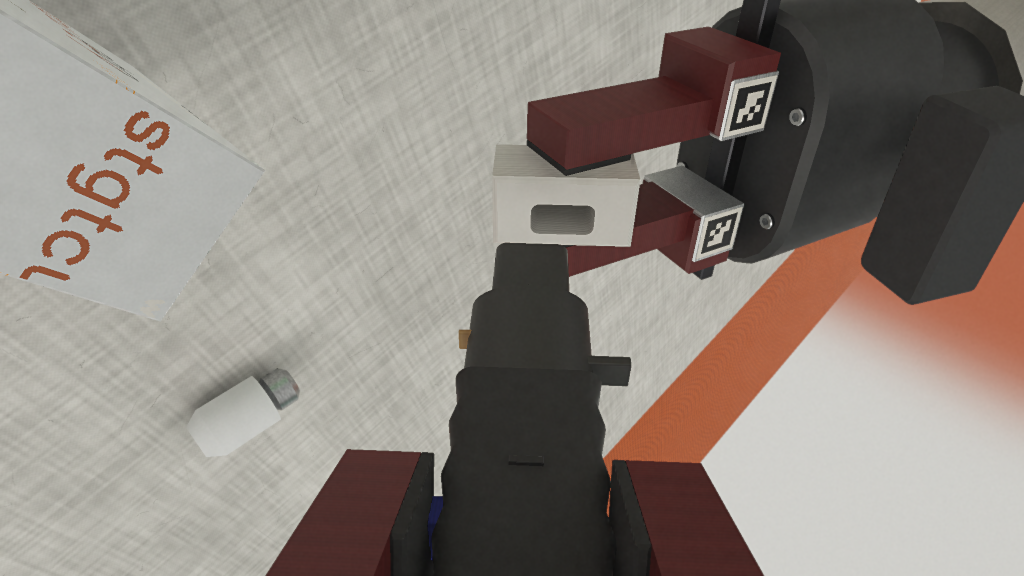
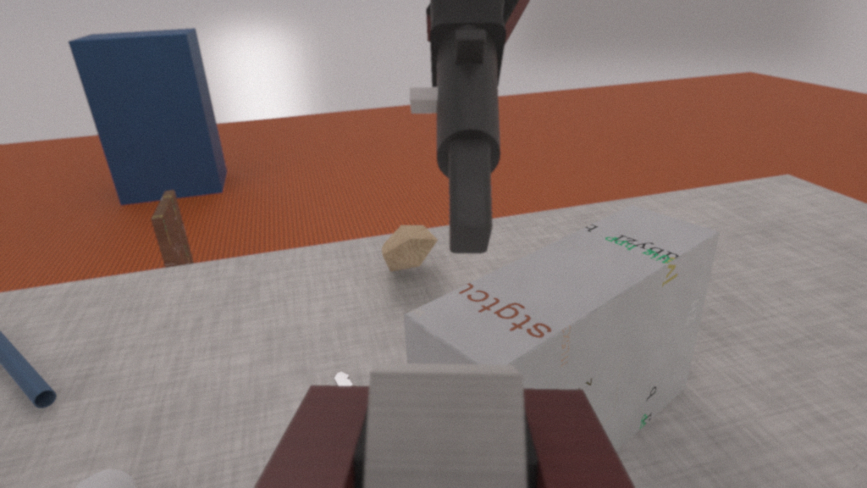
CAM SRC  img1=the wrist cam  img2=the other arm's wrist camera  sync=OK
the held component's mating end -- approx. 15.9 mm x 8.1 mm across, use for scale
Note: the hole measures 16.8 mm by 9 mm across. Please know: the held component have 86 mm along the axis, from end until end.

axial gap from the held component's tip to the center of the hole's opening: 2.67 cm
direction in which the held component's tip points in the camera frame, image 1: [0.04, -0.61, 0.79]
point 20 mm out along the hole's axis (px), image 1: [565, 263]
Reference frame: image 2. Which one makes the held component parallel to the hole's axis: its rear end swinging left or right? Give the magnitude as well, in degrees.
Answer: 1 degree right
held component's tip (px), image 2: [469, 241]
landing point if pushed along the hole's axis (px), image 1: [532, 199]
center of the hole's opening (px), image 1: [562, 219]
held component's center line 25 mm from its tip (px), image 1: [529, 331]
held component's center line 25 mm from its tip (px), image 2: [467, 131]
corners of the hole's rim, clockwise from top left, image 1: [531, 204], [595, 205], [592, 235], [530, 233]
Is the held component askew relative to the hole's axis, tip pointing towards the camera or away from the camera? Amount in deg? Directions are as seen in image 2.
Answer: 0 degrees
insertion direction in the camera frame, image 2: [-0.02, 0.95, -0.32]
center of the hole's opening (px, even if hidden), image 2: [437, 375]
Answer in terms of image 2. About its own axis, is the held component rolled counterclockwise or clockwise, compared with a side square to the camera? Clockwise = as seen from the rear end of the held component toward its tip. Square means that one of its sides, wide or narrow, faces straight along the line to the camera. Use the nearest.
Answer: counterclockwise
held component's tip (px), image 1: [531, 257]
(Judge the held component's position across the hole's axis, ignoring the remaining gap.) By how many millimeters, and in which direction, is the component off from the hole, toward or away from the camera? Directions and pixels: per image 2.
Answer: 8.2 mm away from the camera
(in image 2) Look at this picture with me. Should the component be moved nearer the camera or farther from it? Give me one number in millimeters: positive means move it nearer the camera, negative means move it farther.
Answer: +8.2 mm
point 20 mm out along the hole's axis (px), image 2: [438, 261]
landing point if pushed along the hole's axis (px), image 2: [470, 379]
